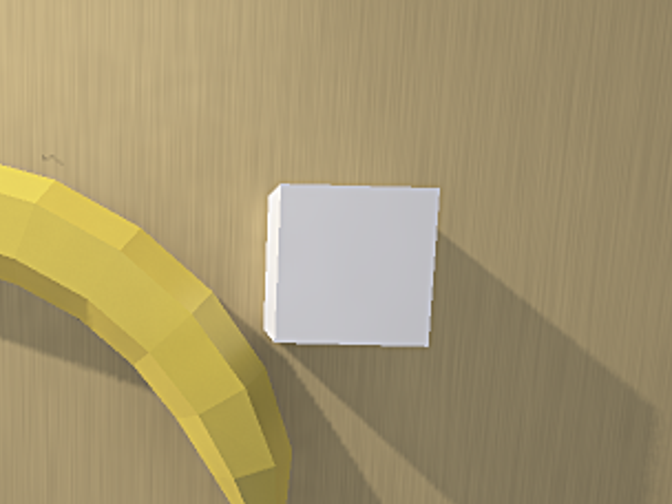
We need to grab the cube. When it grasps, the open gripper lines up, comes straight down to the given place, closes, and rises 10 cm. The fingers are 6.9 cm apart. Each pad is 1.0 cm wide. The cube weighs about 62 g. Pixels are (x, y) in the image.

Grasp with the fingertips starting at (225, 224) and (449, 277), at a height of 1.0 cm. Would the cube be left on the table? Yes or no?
No
